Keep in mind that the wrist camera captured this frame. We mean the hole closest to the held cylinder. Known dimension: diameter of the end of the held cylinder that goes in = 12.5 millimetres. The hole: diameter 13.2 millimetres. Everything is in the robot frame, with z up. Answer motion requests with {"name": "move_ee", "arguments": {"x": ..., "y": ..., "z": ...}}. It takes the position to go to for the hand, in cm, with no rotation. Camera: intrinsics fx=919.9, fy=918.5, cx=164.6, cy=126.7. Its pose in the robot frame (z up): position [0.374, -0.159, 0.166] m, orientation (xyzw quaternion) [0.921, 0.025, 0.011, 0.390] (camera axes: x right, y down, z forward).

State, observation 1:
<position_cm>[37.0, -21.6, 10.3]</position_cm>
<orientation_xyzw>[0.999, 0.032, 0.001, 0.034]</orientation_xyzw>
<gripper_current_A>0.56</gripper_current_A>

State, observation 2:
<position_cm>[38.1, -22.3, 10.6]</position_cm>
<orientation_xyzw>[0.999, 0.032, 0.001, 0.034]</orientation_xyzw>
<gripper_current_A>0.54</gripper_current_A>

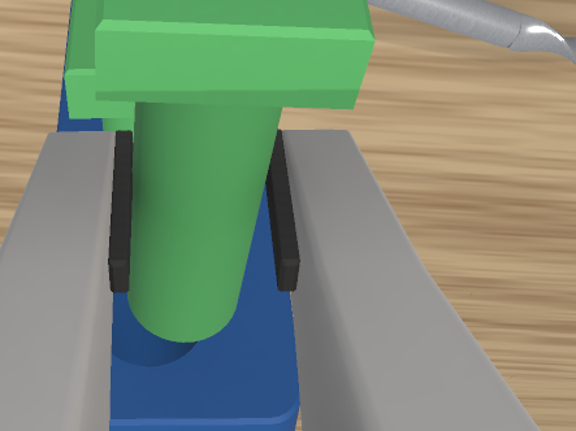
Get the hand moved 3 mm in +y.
{"name": "move_ee", "arguments": {"x": 38.1, "y": -22.0, "z": 10.6}}
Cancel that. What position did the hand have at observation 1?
[37.0, -21.6, 10.3]
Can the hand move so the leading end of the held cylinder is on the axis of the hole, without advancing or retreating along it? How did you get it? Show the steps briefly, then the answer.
Now at [38.1, -22.3, 10.6]
Move by [-0.4, 0.0, -0.2]
x: 38.1 - 0.4 = 37.7
y: -22.3 + 0.0 = -22.3
z: 10.6 - 0.2 = 10.4
Answer: {"name": "move_ee", "arguments": {"x": 37.7, "y": -22.3, "z": 10.4}}
